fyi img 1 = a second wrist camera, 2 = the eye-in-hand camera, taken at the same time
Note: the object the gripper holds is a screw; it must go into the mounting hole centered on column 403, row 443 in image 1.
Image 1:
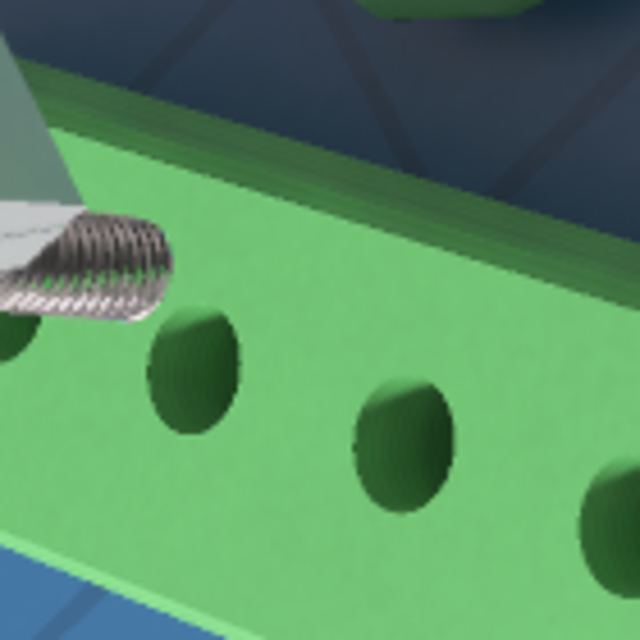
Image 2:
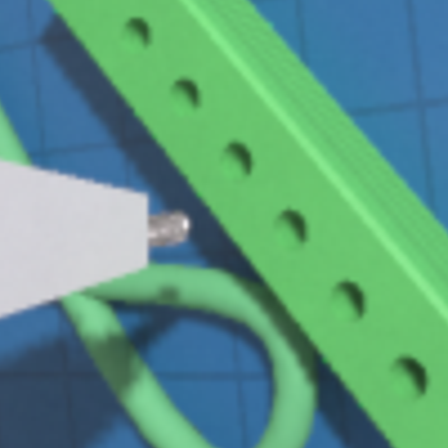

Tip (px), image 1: (136, 269)
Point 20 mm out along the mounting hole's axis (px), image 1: (5, 433)
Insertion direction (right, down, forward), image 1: [0.54, 0.16, 0.83]
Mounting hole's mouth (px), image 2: (236, 162)
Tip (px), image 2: (178, 227)
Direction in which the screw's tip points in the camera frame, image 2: [0.54, -0.01, 0.84]
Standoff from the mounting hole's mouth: 11.0 mm
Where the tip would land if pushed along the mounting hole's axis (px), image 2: (237, 216)
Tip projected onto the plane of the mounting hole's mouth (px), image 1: (343, 285)
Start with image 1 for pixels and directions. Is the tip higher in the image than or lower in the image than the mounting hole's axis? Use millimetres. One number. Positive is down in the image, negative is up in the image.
-6.1
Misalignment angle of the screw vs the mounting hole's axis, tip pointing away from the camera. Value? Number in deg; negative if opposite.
3.8
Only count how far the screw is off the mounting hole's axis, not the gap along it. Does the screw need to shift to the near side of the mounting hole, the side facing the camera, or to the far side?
near
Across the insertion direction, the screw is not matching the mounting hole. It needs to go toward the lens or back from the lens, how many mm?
Toward the lens, 3.9 mm.
